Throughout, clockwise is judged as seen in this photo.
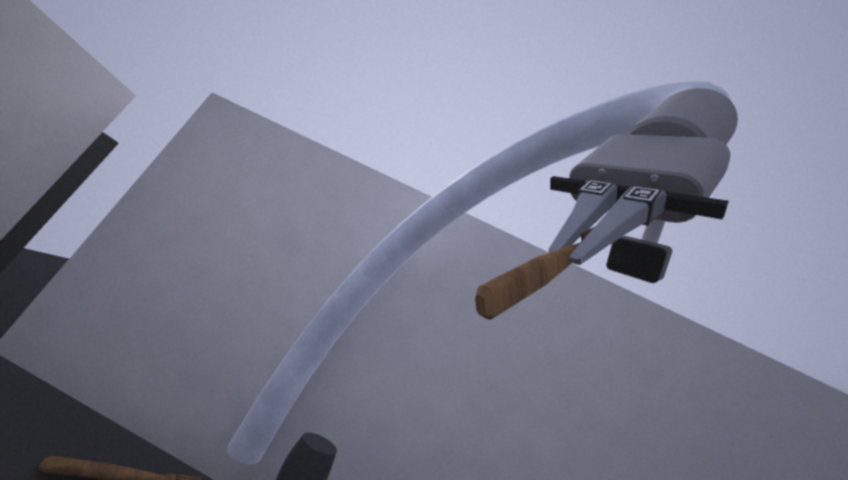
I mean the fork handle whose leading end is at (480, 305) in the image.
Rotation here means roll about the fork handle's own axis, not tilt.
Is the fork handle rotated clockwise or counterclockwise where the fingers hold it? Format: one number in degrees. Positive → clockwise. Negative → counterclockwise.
-13
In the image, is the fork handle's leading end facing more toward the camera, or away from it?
Toward
